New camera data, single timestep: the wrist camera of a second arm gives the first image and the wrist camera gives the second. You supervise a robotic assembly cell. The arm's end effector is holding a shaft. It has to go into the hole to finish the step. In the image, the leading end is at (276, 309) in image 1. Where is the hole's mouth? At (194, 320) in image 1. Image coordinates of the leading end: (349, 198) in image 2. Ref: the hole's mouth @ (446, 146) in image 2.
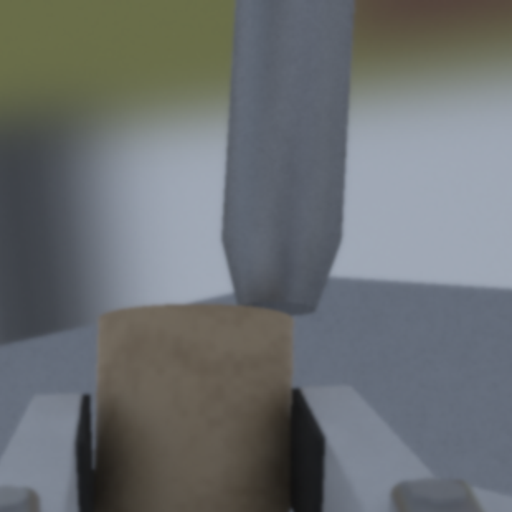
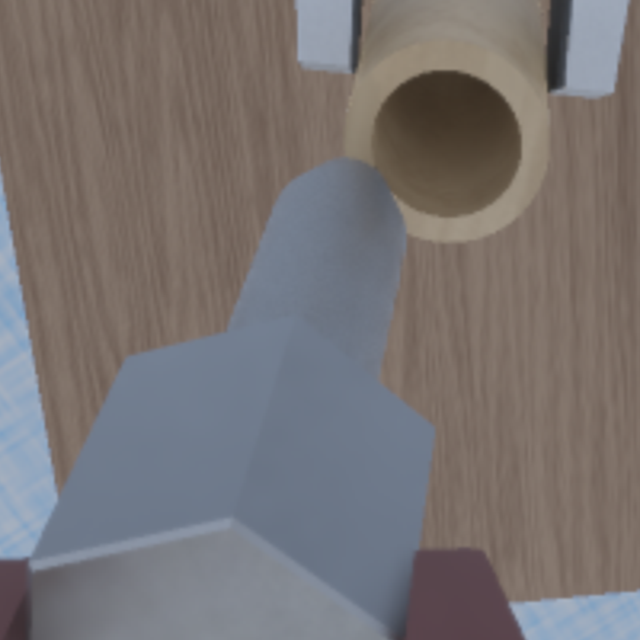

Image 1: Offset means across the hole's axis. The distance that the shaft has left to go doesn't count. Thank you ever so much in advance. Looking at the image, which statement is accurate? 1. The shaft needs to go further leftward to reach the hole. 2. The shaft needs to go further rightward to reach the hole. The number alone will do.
1
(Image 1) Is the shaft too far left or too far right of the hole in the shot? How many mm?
Right, 10.8 mm
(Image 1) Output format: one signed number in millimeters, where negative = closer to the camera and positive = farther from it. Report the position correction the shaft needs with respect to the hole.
-7.8
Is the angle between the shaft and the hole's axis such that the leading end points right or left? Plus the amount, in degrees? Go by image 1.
2 degrees left
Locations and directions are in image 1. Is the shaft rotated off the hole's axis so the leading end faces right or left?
left
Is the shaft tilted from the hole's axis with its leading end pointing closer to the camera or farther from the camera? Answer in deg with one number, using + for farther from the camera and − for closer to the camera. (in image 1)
-1
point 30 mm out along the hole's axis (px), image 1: (199, 97)
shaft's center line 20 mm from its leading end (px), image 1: (284, 166)
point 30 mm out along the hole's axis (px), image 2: (437, 256)
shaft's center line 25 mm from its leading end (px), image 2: (320, 295)
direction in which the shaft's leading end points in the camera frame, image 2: [0.04, -0.65, 0.75]
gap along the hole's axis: 2.8 mm
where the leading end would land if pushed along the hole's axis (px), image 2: (350, 189)
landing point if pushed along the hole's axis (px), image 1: (276, 329)
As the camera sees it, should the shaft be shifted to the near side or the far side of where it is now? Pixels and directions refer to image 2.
the near side
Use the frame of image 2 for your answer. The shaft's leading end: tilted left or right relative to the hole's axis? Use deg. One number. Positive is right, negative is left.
+2
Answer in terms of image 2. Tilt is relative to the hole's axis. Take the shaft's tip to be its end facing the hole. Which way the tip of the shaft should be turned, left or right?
It should be turned to the left.
